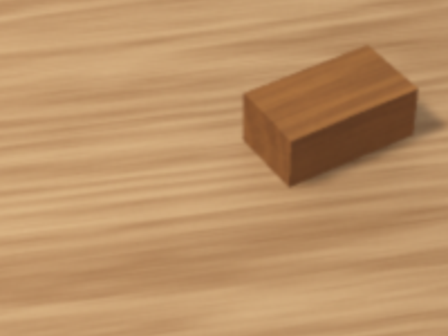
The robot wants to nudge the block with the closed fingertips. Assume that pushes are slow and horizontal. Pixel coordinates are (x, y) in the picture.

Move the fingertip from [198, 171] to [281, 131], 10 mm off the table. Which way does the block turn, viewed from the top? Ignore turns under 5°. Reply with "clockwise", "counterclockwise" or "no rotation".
no rotation
